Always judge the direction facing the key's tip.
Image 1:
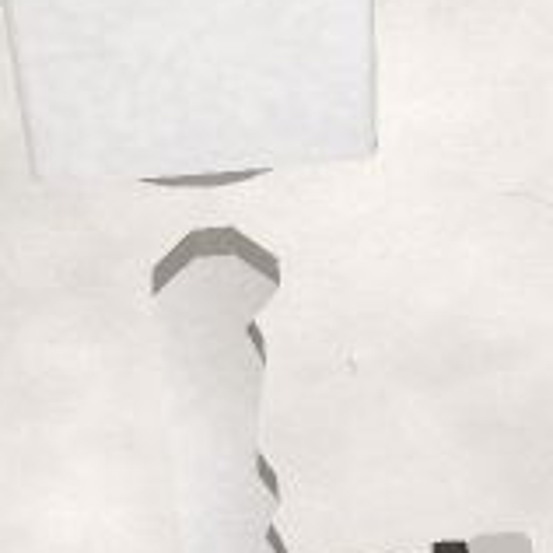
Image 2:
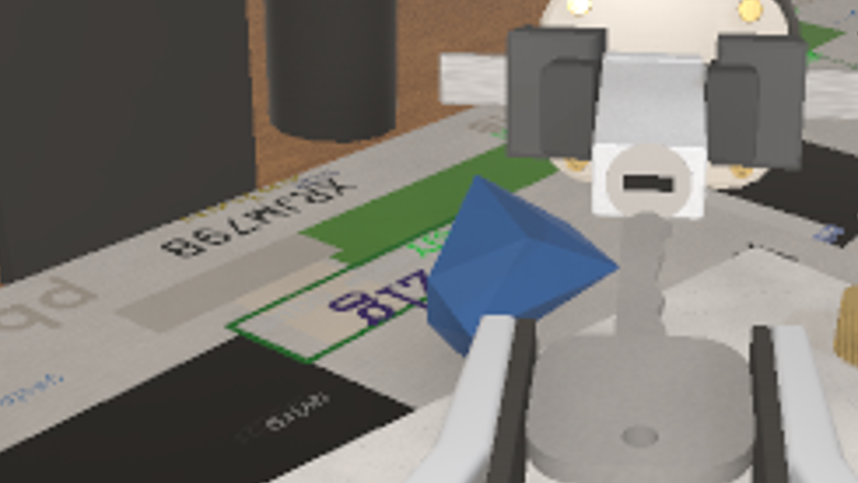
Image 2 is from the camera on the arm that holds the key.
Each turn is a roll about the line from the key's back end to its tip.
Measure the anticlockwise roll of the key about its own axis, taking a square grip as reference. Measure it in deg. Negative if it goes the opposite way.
0

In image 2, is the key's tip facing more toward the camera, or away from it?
away
